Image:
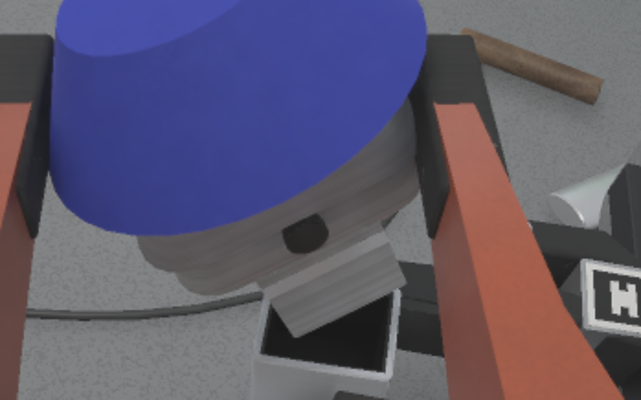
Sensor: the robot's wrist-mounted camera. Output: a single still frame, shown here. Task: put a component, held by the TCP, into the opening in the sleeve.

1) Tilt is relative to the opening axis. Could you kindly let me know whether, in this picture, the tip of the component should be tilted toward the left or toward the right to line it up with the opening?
The tip should be tilted toward the left.

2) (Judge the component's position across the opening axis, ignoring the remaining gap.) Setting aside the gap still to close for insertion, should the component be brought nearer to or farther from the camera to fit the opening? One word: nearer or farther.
nearer

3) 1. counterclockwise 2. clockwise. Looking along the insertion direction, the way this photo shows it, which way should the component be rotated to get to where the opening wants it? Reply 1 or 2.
2

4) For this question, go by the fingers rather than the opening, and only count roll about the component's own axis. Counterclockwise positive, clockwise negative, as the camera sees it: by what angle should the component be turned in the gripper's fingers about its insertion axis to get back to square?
-15.7°
